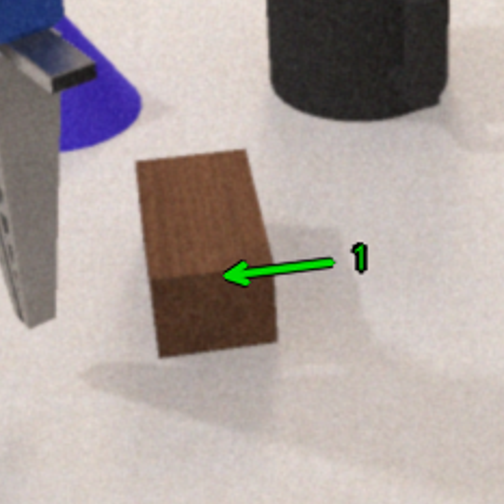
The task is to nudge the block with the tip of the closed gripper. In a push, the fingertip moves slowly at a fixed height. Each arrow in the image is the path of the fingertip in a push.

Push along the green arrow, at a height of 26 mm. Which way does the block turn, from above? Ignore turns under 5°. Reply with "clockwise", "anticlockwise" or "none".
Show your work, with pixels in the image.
The push goes from (330, 262) to (228, 275).
In the image, it goes mostly left.
The center of mass is at (204, 249). Projected to the push's height, it's at (202, 228).
The push's line passes below the center of mass.
Pushing left, below the center of mass, turns it clockwise.
Answer: clockwise
